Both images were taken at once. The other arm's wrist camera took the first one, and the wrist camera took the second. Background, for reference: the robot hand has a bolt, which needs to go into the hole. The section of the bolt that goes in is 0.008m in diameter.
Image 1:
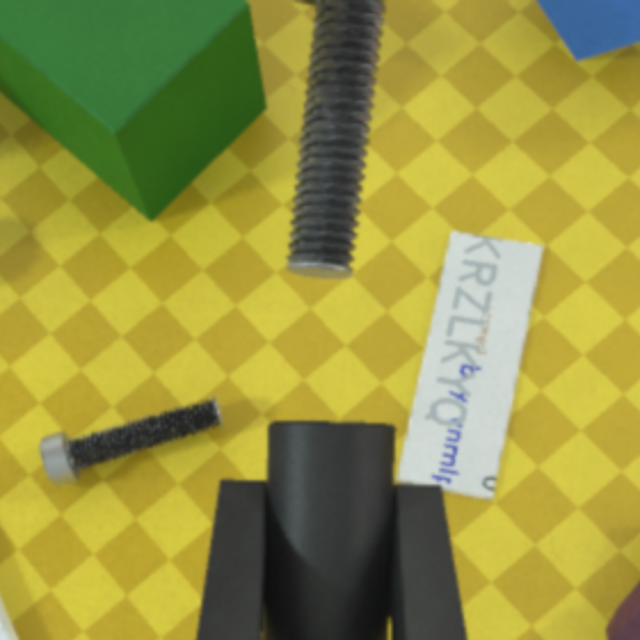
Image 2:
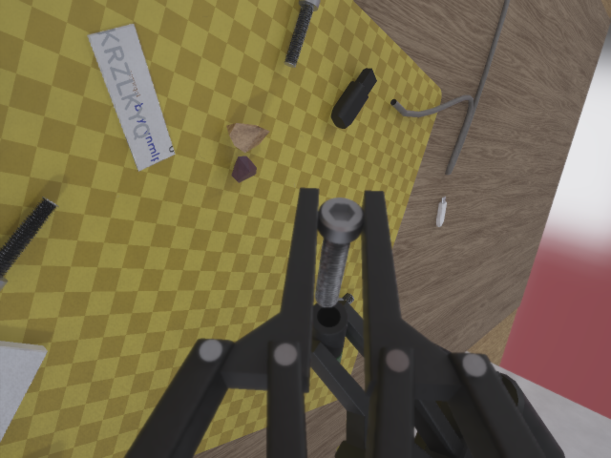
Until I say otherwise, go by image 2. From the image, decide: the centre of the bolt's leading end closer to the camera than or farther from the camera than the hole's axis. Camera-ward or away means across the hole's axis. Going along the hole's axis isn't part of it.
Closer
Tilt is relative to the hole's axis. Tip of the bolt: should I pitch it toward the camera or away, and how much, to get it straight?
Away, 4.3°
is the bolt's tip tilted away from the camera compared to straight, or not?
no
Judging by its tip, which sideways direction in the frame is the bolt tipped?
Left
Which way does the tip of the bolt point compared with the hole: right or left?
Left
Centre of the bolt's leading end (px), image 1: (318, 273)
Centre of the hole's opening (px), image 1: (331, 423)
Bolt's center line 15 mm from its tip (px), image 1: (335, 136)
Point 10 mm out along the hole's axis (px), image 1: (334, 334)
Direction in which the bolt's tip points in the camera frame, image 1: [-0.11, 0.99, 0.11]
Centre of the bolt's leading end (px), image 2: (326, 297)
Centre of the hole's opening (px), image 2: (328, 316)
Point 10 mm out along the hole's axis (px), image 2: (330, 303)
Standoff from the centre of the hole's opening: 17 mm
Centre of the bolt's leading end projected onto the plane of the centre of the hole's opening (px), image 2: (324, 319)
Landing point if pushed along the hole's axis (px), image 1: (314, 422)
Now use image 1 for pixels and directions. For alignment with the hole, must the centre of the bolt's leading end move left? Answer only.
No
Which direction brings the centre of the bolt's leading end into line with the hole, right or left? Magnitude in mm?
2 mm right
